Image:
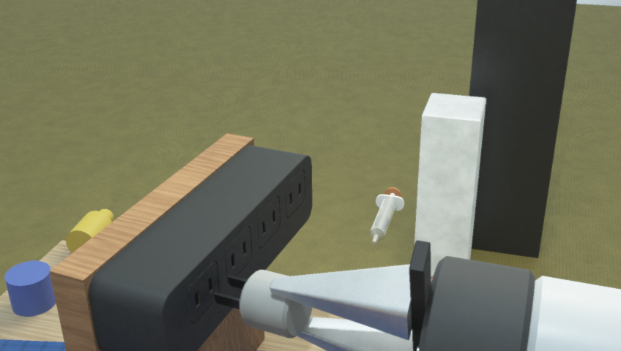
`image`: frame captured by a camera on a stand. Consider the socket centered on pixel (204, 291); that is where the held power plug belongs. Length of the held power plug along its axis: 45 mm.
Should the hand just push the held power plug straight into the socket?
Not yet. Swing the held power plug's rear end 7° to the far side, pivoting on its tip. Turn it 10° clockwise, as seen from its rear end. Move the held power plug 4 mm toward the bottom of the picture and 13 mm to the near side. Then push it straight in.

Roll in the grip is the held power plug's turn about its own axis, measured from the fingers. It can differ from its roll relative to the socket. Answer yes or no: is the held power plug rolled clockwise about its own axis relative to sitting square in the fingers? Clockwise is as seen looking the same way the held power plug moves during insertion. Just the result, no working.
Yes

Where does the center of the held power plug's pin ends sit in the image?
[222, 288]

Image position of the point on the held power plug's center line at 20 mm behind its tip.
[255, 297]

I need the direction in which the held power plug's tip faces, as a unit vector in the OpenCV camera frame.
[-0.87, -0.15, 0.47]

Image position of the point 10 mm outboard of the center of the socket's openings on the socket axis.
[222, 296]

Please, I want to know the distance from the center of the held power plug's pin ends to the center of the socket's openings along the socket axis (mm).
2

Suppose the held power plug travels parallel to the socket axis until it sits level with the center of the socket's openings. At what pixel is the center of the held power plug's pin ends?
[217, 287]
